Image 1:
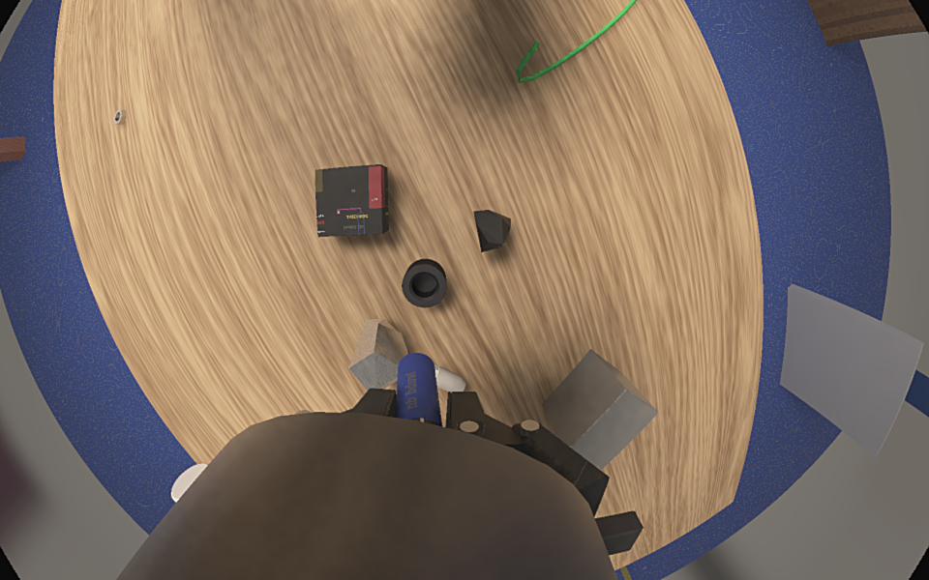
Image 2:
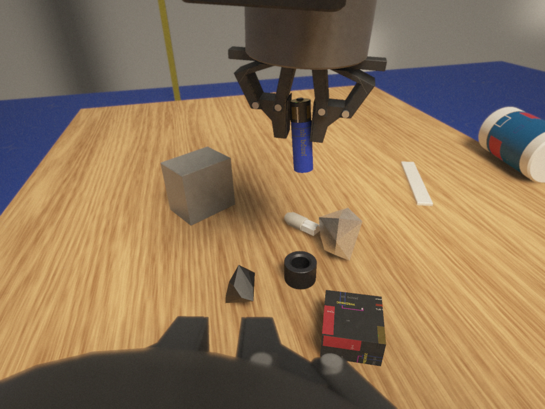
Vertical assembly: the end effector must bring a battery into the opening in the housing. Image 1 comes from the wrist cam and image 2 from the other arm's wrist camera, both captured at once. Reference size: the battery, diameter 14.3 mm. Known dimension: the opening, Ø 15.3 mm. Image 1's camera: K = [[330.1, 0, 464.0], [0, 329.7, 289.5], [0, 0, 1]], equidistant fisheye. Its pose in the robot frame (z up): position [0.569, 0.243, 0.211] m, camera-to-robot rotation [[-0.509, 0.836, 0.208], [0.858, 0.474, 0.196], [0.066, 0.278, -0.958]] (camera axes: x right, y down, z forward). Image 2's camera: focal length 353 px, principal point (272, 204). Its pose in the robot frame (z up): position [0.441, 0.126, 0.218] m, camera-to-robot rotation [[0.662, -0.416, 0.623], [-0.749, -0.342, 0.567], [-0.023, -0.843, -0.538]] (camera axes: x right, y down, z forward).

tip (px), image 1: (416, 367)
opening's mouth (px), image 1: (424, 286)
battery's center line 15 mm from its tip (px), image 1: (417, 391)
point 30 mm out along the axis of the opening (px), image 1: (421, 302)
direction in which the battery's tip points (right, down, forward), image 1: [-0.14, -0.35, 0.93]
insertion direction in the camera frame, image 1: [-0.07, -0.28, 0.96]
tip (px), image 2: (303, 169)
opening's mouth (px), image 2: (300, 261)
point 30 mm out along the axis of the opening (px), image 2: (301, 232)
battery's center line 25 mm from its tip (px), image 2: (301, 136)
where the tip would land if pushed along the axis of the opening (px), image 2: (301, 253)
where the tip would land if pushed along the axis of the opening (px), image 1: (425, 302)
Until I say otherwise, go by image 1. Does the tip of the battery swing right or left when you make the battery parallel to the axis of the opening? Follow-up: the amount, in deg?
right, 5 degrees
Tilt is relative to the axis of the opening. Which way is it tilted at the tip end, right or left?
left
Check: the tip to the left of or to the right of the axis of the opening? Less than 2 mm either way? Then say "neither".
right
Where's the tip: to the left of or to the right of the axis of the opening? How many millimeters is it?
right, 2.5 mm
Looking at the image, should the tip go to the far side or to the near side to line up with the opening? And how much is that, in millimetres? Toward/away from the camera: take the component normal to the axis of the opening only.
near side, 9.8 mm
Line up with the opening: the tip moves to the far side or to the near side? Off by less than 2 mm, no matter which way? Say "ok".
near side
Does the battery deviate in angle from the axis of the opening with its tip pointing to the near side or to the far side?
near side
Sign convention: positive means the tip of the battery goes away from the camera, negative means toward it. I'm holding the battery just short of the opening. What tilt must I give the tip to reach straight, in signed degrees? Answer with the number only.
3
